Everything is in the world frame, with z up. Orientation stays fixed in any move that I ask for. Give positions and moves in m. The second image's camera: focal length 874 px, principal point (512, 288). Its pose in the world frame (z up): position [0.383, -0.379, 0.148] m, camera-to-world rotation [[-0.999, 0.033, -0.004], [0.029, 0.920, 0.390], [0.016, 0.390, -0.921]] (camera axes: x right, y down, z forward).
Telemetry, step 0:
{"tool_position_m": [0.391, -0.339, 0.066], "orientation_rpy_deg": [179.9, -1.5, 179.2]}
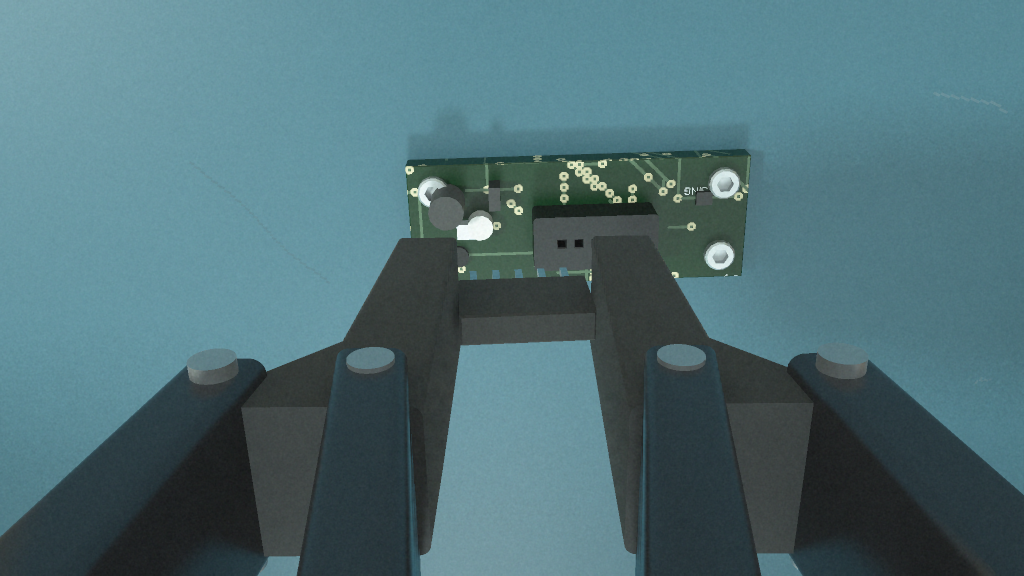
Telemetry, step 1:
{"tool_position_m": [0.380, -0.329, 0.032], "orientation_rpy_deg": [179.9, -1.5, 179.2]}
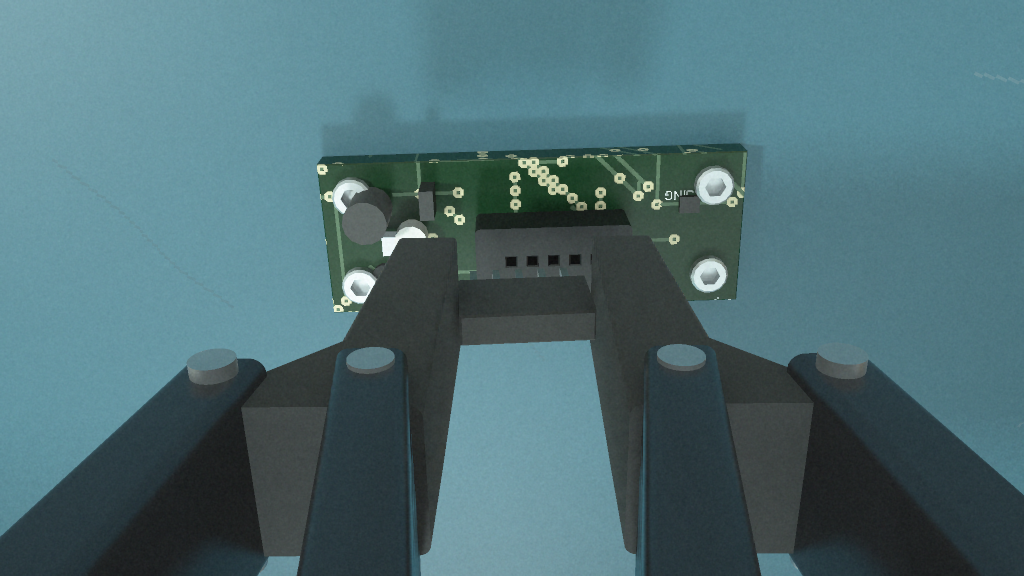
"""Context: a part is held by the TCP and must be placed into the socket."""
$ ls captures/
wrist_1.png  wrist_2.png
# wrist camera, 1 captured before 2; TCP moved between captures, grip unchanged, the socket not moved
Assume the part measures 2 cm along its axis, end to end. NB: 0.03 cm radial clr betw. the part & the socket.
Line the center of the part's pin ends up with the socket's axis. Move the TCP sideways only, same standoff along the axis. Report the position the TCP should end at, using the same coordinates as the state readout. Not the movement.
[0.374, -0.328, 0.032]
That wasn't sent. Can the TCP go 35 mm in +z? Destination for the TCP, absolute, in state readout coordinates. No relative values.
[0.380, -0.329, 0.067]
